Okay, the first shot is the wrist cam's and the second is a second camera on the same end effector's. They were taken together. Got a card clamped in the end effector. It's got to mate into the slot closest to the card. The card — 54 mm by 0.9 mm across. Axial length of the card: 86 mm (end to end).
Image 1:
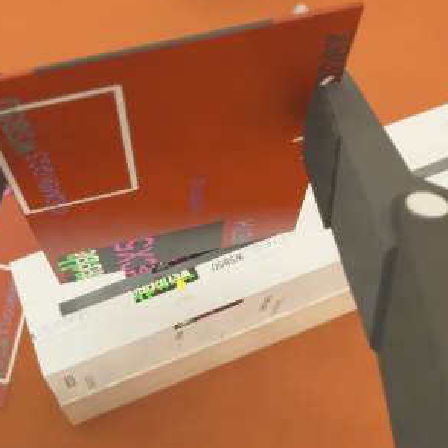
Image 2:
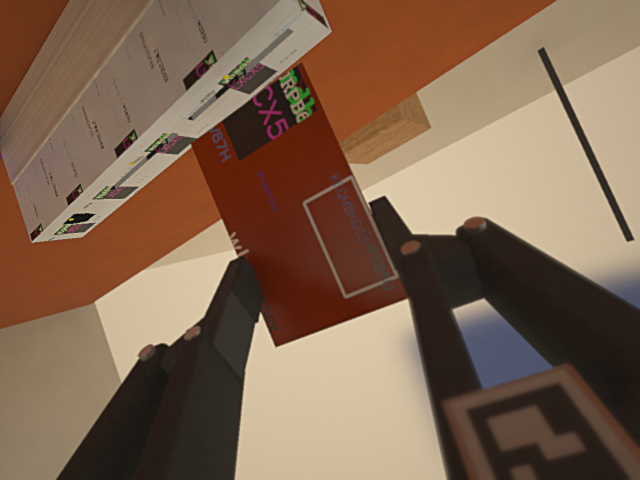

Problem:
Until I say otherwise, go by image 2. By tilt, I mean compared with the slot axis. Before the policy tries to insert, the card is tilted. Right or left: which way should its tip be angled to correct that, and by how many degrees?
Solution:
Right, 2 degrees
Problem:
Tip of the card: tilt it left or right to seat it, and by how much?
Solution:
Right by 2°
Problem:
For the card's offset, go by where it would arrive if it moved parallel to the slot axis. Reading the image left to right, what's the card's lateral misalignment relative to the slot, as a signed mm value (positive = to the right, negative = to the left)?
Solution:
-1.0 mm
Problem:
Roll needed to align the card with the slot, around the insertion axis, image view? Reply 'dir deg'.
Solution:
ccw 9
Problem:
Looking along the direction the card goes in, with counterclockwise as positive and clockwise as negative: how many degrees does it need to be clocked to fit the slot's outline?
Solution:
9°
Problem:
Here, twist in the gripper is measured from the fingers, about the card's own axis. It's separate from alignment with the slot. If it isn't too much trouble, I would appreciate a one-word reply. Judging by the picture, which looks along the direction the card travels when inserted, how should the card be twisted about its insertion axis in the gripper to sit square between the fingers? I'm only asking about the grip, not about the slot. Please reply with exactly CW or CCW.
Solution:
CW
